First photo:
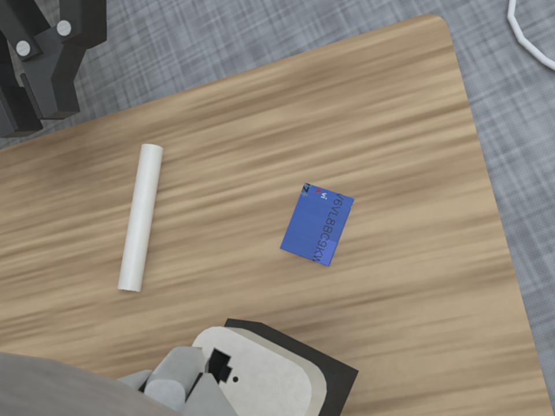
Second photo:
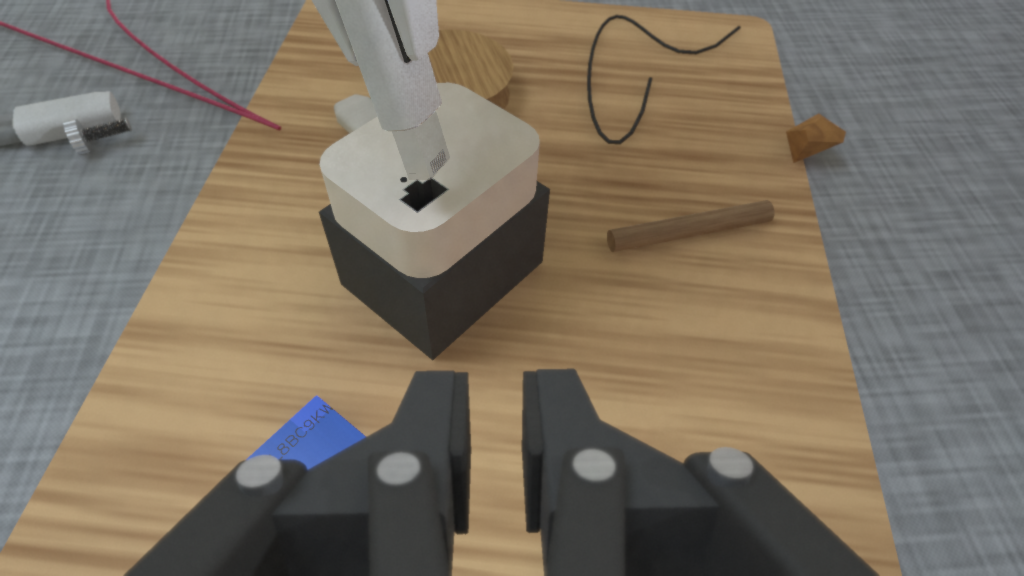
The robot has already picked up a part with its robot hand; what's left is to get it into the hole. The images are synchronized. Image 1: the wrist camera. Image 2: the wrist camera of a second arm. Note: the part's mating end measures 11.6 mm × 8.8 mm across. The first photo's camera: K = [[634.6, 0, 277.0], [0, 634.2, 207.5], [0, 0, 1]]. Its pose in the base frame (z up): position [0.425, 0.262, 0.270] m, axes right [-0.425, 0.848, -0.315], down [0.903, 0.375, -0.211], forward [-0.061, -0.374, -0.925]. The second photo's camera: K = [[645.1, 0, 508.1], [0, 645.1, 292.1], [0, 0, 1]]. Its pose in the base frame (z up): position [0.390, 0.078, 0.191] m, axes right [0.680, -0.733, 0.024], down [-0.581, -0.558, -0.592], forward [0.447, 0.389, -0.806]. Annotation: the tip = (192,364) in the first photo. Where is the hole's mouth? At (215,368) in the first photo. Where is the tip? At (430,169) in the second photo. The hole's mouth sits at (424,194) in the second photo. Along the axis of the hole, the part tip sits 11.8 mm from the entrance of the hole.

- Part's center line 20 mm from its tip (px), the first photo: (183,378)
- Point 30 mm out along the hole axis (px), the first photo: (175,370)
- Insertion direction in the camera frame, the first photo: [0.32, 0.21, 0.93]
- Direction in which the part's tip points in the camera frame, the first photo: [0.00, 0.03, 1.00]
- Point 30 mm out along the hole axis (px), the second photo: (414,106)
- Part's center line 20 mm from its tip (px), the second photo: (406,97)
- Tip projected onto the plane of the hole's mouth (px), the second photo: (433,201)
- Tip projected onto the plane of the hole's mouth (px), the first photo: (206,363)
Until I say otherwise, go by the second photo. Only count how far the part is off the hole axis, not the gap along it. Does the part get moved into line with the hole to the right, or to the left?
left
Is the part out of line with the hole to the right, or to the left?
right
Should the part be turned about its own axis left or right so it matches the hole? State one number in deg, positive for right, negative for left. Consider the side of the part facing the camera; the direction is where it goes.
-20
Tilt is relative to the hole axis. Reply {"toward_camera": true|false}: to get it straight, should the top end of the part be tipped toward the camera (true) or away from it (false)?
{"toward_camera": true}
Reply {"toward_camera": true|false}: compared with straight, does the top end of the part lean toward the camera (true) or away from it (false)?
{"toward_camera": false}
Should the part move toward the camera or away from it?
away
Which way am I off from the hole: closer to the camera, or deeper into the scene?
Closer to the camera.
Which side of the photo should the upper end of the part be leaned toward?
The right.
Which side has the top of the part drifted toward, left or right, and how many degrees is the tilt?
Left, 11°
